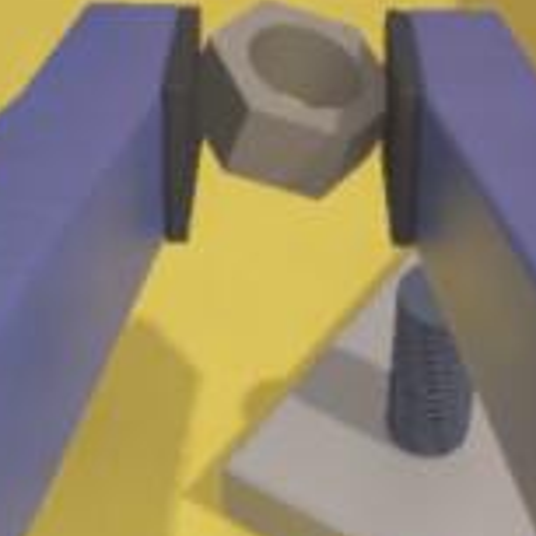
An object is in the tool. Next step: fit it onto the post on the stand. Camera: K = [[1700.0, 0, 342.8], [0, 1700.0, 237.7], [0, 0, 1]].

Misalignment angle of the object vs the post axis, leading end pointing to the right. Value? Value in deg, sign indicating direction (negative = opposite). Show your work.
Leading end at (276, 131)
10 mm back along its center line: (321, 33)
If it were straight, that would be at (277, 26)
The difference has a component of 43.4 px to the right
At about 14.04 px/mm, that's 43.4 / 14.04 = 3.1 mm
Its rear end leans asin(3.1 / 10) = 18° that way, so its leading end points to the left
Answer: -18
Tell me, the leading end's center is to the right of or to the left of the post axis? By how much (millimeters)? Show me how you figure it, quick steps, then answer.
Leading end at (276, 131), post at (441, 290)
Gap along the axis ≈ 21.6 mm
Pushed straight on, it lands at (275, 324)
Its miss has a component of 164.2 px to the left
Scale that way ≈ 11.74 px/mm
Offset = 164.2 / 11.74 = 14.0 mm
Answer: 14.0 mm left
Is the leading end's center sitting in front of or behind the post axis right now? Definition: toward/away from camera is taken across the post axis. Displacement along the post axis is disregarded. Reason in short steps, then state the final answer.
Leading end at (276, 131), post at (441, 290)
Gap along the axis ≈ 21.6 mm
Pushed straight on, it lands at (275, 324)
Its miss has a component of 43.8 px toward the viewer
Scale that way ≈ 8.61 px/mm
Offset = 43.8 / 8.61 = 5.1 mm
Answer: in front
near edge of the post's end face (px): (441, 323)
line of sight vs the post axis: 44°
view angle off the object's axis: 50°
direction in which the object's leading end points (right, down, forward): [-0.34, 0.66, 0.67]
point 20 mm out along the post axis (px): (460, 114)
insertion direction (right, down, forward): [-0.03, 0.71, 0.71]
